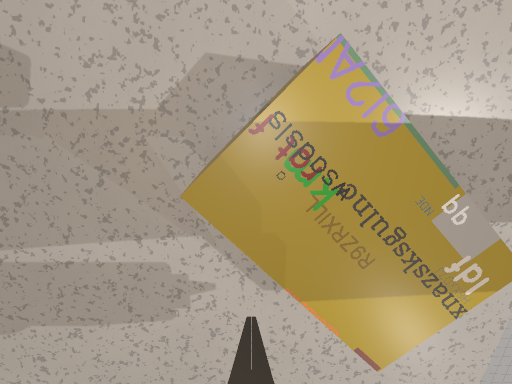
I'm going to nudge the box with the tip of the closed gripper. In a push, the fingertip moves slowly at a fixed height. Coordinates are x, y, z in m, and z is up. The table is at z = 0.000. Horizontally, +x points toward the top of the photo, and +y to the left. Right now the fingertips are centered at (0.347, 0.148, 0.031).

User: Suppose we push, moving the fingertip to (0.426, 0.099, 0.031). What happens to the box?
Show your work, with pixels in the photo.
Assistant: The push goes from (251, 319) to (354, 179).
In the photo, it goes mostly up.
The center of mass is at (337, 207).
The push's line passes through the center of mass.
Pushing up, through the center of mass, slides it with almost no turn.
Answer: It slides along with almost no turn.

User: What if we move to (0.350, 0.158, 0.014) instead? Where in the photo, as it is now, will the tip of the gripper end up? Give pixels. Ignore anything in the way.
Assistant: (235, 294)

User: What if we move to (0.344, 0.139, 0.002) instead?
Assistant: (264, 290)

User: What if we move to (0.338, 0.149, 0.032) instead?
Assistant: (250, 333)
